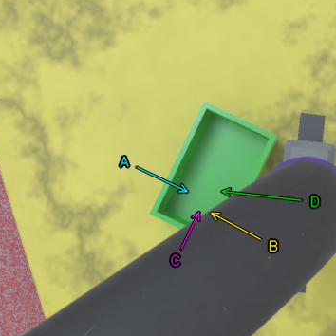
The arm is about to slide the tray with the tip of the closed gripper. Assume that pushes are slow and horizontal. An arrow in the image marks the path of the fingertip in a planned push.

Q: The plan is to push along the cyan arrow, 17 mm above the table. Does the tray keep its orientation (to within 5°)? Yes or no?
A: No
